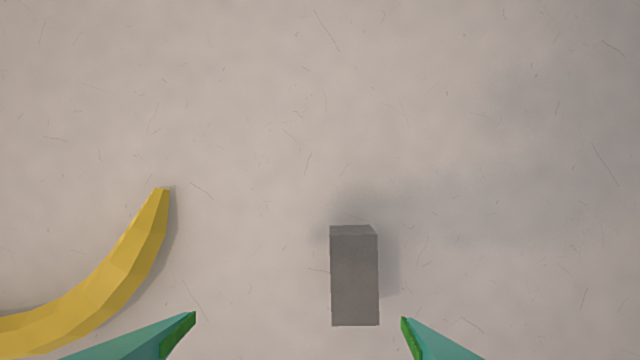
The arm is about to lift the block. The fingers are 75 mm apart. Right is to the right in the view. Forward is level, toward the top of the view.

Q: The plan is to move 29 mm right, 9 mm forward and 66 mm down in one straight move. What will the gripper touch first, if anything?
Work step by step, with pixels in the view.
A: Path of the gripper's tip: [297, 319] to [361, 256]
Height above the table: 88 mm to 22 mm
Nothing is in the way.
Answer: Nothing
